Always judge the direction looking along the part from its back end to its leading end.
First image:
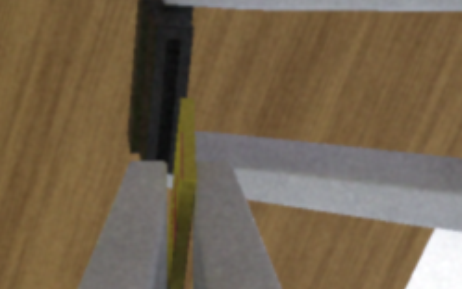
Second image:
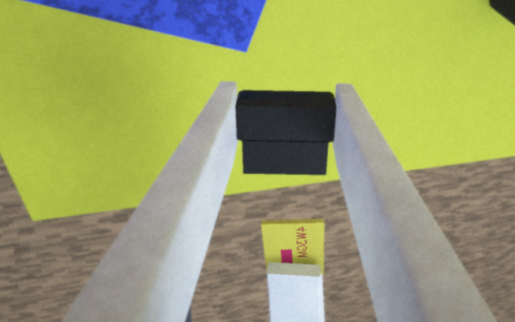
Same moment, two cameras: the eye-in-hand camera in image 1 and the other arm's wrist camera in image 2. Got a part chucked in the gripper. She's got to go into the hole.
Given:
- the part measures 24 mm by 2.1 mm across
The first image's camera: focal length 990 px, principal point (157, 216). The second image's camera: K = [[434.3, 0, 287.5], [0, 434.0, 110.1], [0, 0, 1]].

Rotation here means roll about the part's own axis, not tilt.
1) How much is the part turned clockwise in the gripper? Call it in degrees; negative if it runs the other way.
5

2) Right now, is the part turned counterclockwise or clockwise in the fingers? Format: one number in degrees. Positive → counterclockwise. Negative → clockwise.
-5

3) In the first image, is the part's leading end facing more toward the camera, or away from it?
Away
